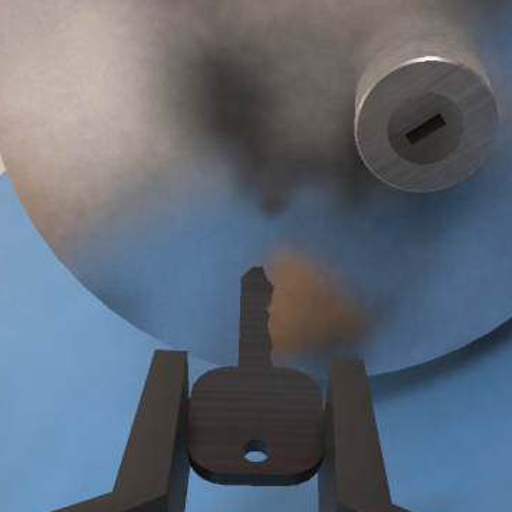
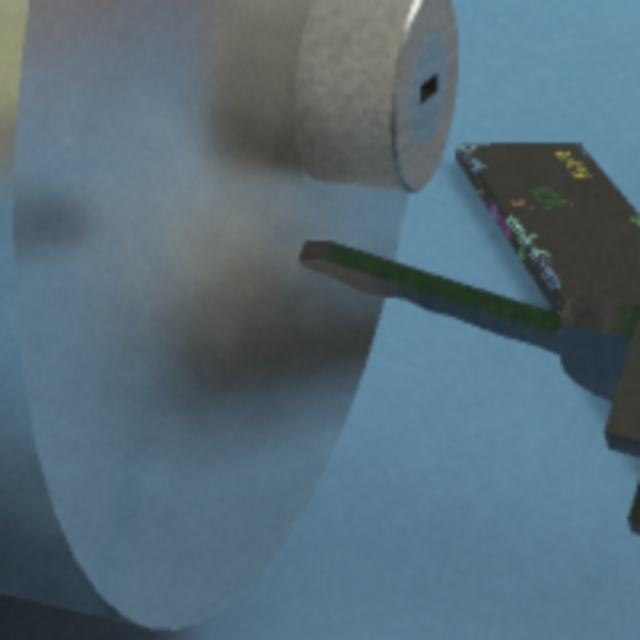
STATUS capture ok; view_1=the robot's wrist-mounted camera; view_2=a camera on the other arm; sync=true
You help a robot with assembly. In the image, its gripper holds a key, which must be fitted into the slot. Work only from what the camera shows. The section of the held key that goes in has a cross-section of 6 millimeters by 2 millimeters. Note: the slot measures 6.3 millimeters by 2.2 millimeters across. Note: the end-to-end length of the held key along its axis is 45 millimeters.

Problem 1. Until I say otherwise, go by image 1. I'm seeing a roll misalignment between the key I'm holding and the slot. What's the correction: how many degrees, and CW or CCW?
40.1° CCW
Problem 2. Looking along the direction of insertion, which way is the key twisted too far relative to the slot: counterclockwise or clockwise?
clockwise
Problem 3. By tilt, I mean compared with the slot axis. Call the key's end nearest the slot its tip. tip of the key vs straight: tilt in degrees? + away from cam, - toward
-7.7°
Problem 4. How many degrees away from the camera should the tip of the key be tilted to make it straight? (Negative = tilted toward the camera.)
7.7°
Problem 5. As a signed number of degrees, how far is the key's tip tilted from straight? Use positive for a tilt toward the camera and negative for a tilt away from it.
+7.7°
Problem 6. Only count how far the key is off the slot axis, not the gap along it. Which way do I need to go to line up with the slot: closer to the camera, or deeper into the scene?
Closer to the camera.
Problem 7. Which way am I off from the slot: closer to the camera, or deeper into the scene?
Deeper into the scene.
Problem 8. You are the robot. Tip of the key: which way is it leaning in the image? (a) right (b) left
b
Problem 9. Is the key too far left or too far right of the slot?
left
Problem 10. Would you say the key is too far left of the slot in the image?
Yes
